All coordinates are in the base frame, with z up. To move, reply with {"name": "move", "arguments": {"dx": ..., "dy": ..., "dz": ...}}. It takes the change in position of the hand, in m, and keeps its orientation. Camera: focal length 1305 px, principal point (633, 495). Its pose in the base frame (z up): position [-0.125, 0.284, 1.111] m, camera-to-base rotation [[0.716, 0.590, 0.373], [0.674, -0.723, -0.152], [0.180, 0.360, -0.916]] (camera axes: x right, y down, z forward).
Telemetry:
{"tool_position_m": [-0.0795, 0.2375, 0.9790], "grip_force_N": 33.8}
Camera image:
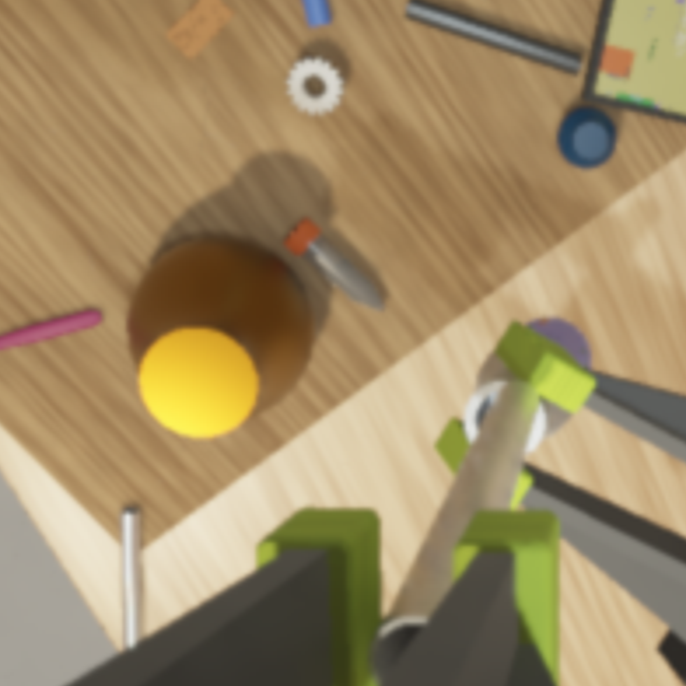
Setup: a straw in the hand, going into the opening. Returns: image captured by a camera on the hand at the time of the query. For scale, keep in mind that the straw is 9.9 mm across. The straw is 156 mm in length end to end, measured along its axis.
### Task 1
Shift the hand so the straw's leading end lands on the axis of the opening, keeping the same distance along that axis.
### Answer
{"name": "move", "arguments": {"dx": 0.0007, "dy": -0.0064, "dz": 0.0002}}
